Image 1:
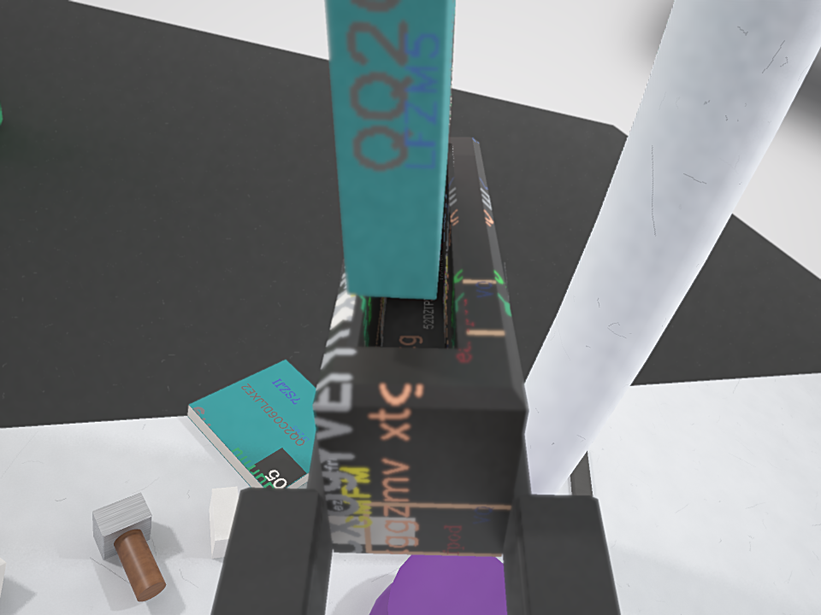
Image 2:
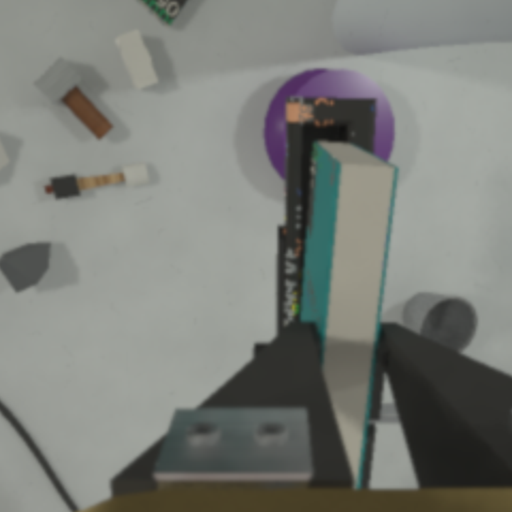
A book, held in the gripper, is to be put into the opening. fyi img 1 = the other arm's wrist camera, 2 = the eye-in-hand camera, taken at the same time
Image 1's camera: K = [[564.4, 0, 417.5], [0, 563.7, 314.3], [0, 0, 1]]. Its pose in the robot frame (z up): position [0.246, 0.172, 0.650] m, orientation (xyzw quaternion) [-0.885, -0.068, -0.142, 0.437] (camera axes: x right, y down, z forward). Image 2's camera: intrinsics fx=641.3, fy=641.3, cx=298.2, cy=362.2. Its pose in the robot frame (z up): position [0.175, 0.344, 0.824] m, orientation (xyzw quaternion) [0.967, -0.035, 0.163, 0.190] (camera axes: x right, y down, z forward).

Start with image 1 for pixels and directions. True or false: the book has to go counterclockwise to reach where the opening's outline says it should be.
True.
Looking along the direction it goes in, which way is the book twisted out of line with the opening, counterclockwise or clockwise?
It's twisted 3.0° clockwise out of line.
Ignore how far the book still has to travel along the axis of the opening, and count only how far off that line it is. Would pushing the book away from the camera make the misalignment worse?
No
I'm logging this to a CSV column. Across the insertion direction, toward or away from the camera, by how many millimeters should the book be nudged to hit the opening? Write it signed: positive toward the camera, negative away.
-3.8
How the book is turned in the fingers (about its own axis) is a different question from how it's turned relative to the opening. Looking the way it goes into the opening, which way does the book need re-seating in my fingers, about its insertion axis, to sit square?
Counterclockwise
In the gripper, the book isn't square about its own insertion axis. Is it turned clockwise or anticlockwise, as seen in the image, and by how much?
clockwise, 3.0°
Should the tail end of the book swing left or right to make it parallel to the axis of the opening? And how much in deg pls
0.0°
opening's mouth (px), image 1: (414,215)
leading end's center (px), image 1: (413,180)
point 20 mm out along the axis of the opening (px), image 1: (415,129)
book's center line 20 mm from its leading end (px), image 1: (414,82)
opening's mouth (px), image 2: (321,249)
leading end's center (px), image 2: (322,265)
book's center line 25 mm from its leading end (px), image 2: (327,282)
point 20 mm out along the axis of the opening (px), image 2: (325,261)
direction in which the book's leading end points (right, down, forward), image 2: [-0.03, -0.37, 0.93]
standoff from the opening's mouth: 10.4 mm
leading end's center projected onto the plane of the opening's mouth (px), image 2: (320,259)
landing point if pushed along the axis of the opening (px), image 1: (413,223)
